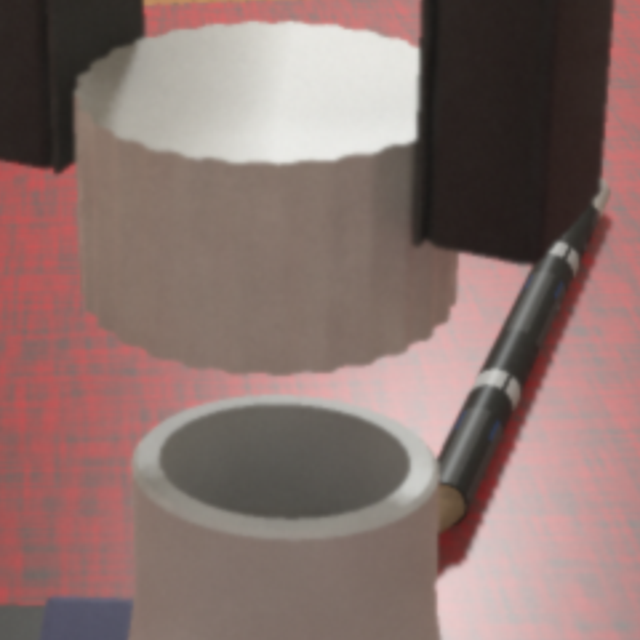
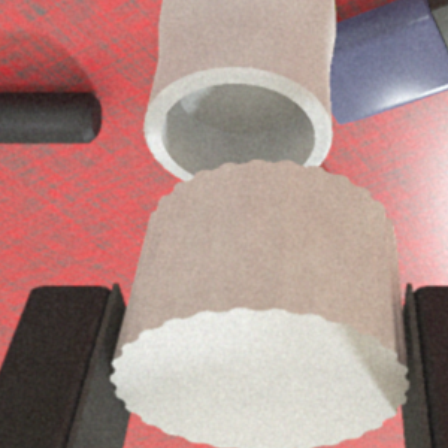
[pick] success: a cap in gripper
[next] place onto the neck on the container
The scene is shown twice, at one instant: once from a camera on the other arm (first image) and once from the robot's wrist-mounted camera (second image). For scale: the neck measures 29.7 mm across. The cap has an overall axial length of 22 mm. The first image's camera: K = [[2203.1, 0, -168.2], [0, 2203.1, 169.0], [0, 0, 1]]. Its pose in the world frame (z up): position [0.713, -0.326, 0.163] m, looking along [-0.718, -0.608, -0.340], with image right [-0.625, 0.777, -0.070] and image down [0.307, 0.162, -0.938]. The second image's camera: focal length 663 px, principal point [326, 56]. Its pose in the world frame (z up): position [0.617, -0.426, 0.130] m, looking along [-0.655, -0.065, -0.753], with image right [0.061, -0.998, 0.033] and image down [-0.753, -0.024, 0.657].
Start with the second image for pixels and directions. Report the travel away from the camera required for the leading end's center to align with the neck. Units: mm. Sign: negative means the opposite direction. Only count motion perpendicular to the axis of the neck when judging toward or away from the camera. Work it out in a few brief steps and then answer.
The second image: leading end at [272, 244], neck at [238, 139]
The first image: leading end at [265, 286], neck at [283, 458]
Let g be the gap along the axis, d the offset away from the second image's camera, and s the offset to the right in the second image
s ≈ 6.1 mm
In the second image it looks 15.3 mm out along the axis: 0.75 g + 0.66 d - 0.03 s = 15.3
In the first image it looks -1.8 mm across the axis (right is positive): 0.51 d - 0.86 s = -1.8
Solving: g = 14.7 mm, d = 6.8 mm
So: -6.8
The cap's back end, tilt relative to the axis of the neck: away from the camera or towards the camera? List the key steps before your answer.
Leading end at [272, 244]
20 mm back along its center line: [262, 377]
If it were straight, that would be at [268, 381]
The difference has a component of 3.2 px towards the camera
At about 3.45 px/mm, that's 3.2 / 3.45 = 0.9 mm
Its back end leans asin(0.9 / 20) = 3° that way, so its leading end points away from the camera
So: Towards
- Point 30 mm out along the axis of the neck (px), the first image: [283, 173]
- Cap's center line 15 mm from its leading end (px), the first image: [266, 149]
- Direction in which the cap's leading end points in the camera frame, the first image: [0.07, 0.92, 0.40]
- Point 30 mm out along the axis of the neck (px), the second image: [223, 319]
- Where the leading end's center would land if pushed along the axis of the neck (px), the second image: [275, 168]
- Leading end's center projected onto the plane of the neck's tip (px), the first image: [265, 416]
